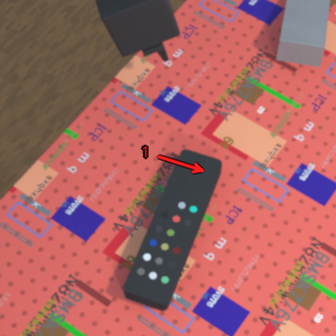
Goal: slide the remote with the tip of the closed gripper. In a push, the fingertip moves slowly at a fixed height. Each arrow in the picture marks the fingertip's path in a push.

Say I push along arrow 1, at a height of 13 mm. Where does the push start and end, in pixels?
From [158, 156] to [202, 170]

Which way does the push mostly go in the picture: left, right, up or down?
right

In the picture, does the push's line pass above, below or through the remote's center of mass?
Above it

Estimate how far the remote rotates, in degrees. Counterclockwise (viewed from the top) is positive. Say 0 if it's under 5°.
-16
